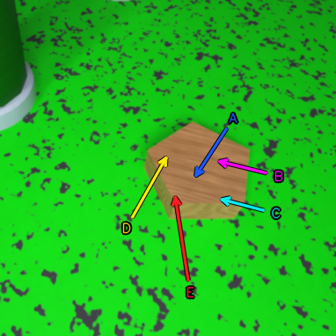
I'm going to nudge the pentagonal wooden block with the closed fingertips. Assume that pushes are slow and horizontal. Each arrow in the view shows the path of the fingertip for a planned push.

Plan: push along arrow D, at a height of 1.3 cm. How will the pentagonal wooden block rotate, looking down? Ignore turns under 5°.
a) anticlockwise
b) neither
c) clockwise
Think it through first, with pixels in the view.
The push goes from (132, 217) to (165, 158).
In the view, it goes mostly up.
The center of mass is at (197, 172).
The push's line passes left of the center of mass.
Pushing up, left of the center of mass, turns it clockwise.
Answer: c
